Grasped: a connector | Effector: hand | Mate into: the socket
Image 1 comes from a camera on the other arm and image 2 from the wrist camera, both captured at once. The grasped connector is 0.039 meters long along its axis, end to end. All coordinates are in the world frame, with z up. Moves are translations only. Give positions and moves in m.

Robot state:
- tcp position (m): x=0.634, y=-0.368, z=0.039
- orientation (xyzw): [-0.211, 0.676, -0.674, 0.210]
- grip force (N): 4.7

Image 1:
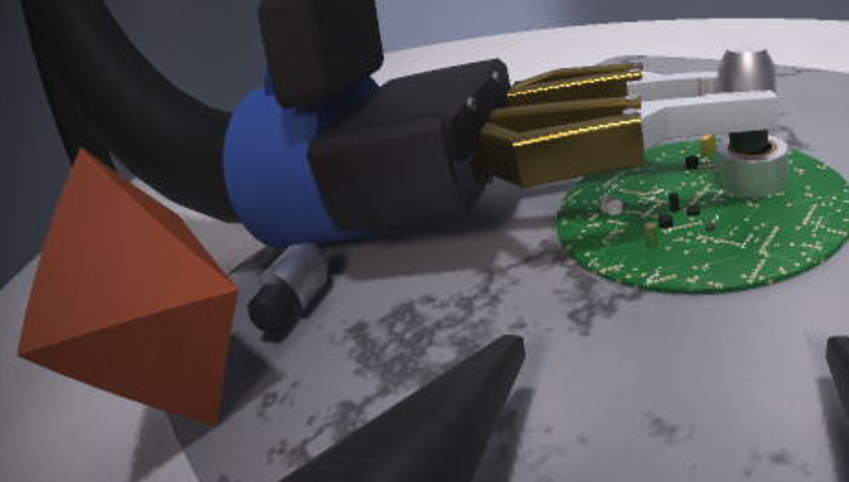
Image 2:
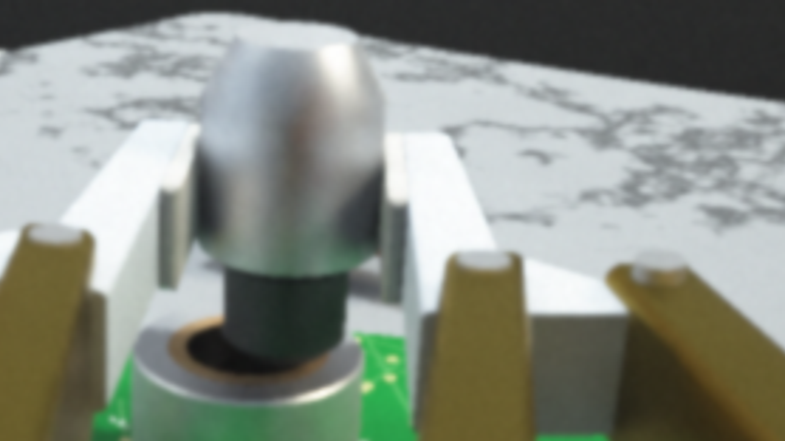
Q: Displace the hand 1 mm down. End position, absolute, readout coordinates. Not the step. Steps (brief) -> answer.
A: Now at x=0.634, y=-0.368, z=0.039
Move by x=0.000, y=0.000, z=-0.001
x: 0.634 + 0.000 = 0.634
y: -0.368 + 0.000 = -0.368
z: 0.039 - 0.001 = 0.038
So: x=0.634, y=-0.368, z=0.038
